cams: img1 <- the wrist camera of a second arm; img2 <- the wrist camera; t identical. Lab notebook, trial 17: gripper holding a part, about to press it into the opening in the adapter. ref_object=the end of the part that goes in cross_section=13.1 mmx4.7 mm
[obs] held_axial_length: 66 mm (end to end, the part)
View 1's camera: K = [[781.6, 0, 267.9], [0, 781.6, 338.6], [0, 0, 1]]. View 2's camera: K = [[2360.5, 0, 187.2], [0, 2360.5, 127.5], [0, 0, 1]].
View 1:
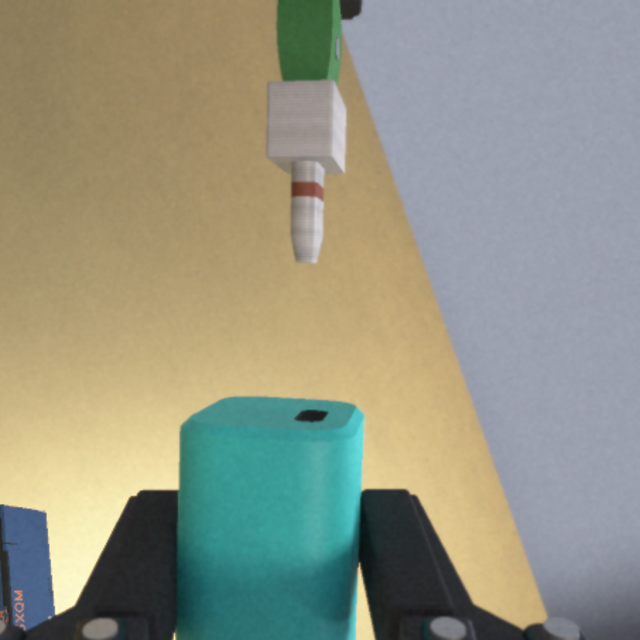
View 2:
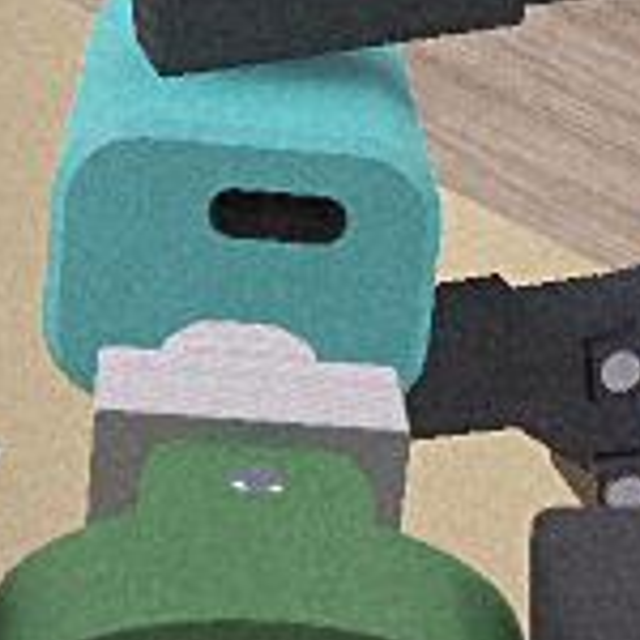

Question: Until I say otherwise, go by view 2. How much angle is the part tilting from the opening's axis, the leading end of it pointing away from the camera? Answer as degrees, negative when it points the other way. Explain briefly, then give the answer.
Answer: If it were straight, the part would be seen about 21° from end-on
It's seen about 22° from end-on
Its tail end leans 22 - 21 = 1° further from the camera, so its leading end points nearer to the camera
Final answer: -1

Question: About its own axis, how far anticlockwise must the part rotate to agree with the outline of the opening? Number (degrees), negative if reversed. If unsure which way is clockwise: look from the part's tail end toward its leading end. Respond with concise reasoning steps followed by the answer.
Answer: Across its leading end, its midline runs from (188, 336) to (286, 343)
Matched to the opening, that would run from (188, 335) to (286, 343)
So it's rolled about 0°
Final answer: 0

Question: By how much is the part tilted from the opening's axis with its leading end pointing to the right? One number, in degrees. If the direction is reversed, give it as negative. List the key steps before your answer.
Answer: Leading end at (237, 339)
30 mm back along its center line: (247, 493)
If it were straight, that would be at (237, 489)
The difference has a component of 9.3 px to the right
At about 13.62 px/mm, that's 9.3 / 13.62 = 0.7 mm
Its tail end leans asin(0.7 / 30) = 1° that way, so its leading end points to the left
Final answer: -1

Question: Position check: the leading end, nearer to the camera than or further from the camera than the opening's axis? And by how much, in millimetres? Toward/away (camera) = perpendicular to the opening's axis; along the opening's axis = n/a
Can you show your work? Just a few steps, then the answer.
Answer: View 2: leading end at (237, 339), opening at (277, 217)
View 1: leading end at (306, 262), opening at (311, 415)
Let g be the gap along the axis, d the offset away from view 2's camera, and s the offset to the right in view 2
s ≈ -4.0 mm
In view 2 it looks 10.3 mm out along the axis: 0.32 g + 0.95 d + 0.03 s = 10.3
In view 1 it looks 27.2 mm out along the axis: 0.99 g - 0.16 s = 27.2
Solving: g = 26.8 mm, d = 1.9 mm
Final answer: Further, 1.9 mm
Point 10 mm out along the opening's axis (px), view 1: (313, 359)
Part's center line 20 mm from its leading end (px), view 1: (308, 148)
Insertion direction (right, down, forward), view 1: [-0.03, 1.00, 0.07]
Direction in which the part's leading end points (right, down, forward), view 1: [-0.02, 1.00, 0.09]
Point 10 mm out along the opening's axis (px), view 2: (279, 251)
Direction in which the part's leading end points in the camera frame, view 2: [0.00, -0.29, 0.96]
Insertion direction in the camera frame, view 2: [0.02, -0.28, 0.96]
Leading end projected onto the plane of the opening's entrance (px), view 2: (237, 237)
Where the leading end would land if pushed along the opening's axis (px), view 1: (301, 411)

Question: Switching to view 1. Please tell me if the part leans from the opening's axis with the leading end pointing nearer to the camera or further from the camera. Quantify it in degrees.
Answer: Further, 1°

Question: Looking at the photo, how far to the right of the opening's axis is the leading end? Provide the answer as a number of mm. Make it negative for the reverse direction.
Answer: -1.9

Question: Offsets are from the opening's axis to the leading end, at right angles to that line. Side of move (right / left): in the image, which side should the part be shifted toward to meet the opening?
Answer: Right
